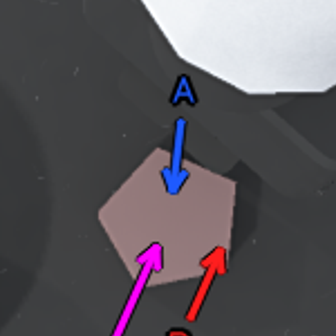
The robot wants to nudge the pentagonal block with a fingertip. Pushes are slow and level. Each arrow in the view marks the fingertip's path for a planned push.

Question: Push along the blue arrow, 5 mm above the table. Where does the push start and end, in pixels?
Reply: From (180, 121) to (173, 190)

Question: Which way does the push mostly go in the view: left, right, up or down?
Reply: down

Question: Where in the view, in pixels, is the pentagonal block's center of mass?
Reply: (169, 221)

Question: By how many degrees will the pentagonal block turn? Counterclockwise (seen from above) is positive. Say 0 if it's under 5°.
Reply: 0
